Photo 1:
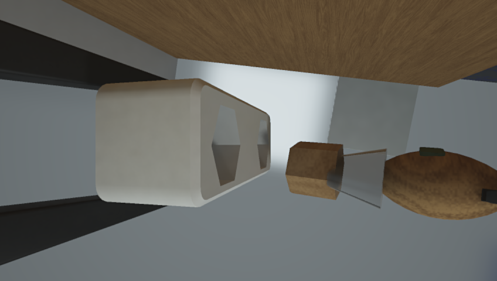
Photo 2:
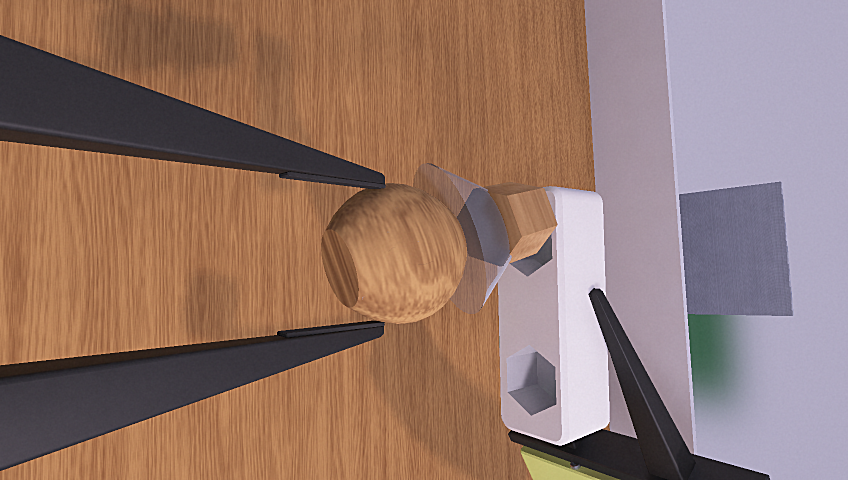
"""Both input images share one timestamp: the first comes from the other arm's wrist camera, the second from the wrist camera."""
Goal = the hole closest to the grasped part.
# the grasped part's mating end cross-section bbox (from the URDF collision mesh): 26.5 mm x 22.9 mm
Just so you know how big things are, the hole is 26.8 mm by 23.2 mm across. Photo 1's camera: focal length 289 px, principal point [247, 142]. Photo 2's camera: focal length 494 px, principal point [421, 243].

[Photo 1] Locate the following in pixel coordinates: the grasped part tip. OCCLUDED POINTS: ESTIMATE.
[293, 166]

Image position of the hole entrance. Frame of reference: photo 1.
[263, 144]

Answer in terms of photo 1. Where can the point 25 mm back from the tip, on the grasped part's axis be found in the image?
[346, 172]

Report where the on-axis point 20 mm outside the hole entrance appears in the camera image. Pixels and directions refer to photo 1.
[305, 144]

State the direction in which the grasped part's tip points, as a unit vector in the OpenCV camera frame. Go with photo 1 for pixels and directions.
[-0.89, -0.08, 0.45]

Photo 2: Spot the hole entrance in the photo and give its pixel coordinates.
[526, 241]

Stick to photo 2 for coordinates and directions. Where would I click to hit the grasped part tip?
[525, 216]

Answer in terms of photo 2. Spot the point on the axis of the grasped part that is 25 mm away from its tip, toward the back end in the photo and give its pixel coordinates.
[480, 229]

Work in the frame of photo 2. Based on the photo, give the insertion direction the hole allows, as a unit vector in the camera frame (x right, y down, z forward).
[0.78, 0.01, 0.63]

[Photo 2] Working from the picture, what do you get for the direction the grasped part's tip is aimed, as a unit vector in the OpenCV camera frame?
[0.71, -0.19, 0.68]

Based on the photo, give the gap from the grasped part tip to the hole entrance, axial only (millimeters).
14

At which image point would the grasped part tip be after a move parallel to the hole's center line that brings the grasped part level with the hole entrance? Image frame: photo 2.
[549, 218]

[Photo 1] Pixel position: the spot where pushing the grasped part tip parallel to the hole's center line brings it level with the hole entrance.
[266, 165]

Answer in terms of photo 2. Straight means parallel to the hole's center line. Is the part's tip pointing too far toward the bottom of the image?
No

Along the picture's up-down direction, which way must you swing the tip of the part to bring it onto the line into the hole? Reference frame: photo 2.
Downward

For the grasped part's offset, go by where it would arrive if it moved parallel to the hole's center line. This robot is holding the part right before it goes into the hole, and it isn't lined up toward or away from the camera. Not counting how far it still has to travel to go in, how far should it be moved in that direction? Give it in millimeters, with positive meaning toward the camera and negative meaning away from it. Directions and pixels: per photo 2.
-10 mm

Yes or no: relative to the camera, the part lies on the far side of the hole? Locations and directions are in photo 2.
No

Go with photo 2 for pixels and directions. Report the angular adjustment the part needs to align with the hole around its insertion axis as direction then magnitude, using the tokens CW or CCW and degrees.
CW 13

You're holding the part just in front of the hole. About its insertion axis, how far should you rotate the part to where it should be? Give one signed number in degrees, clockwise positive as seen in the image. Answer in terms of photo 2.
+13°

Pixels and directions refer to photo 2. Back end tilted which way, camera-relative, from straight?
Toward the camera.

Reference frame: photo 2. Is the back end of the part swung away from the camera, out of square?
No

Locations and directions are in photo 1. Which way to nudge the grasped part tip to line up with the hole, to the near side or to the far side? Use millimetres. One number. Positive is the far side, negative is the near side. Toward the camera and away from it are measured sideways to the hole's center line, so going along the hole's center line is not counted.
-9

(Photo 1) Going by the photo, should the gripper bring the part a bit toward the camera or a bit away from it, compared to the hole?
A bit toward the camera, 9 mm.

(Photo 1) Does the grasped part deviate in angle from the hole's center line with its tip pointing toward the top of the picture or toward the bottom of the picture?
Up

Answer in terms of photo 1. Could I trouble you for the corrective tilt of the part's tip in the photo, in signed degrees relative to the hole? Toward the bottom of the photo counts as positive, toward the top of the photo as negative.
+5°
